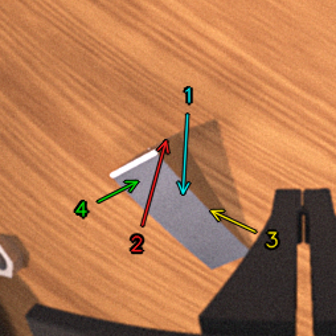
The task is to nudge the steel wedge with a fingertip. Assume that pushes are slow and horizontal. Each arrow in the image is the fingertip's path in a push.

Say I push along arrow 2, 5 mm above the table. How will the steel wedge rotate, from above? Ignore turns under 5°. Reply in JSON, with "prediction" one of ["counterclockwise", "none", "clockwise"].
{"prediction": "clockwise"}
